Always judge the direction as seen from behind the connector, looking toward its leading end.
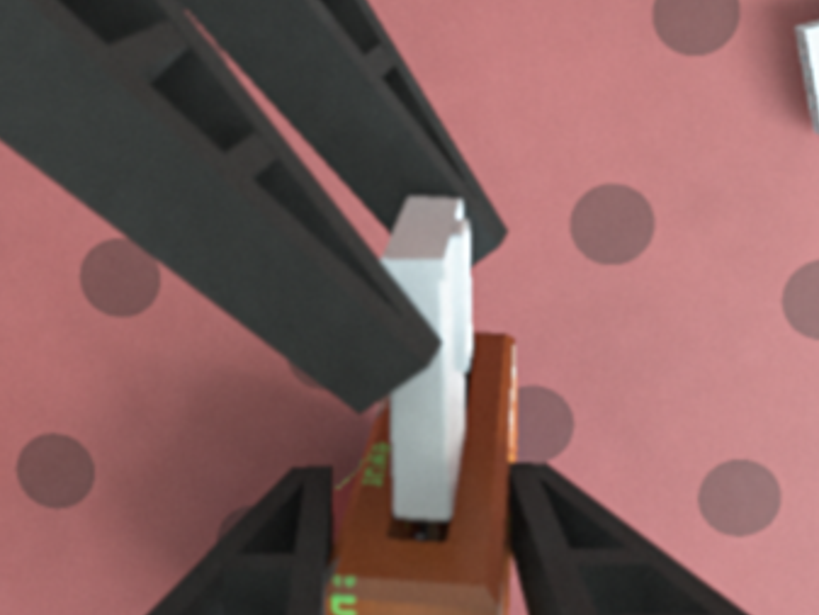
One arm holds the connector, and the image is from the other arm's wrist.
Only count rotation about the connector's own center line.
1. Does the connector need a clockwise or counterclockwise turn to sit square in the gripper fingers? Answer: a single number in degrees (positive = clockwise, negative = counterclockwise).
11
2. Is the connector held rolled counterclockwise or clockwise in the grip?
Counterclockwise
